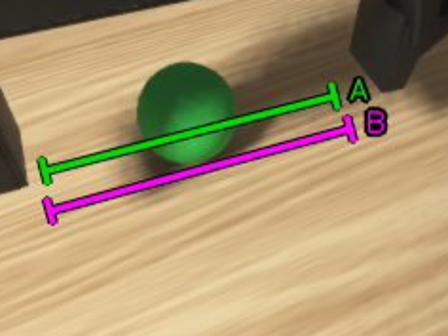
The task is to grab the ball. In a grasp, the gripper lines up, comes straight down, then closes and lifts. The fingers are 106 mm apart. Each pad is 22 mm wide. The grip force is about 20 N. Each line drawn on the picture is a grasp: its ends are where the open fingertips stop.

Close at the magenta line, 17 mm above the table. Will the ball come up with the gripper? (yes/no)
no
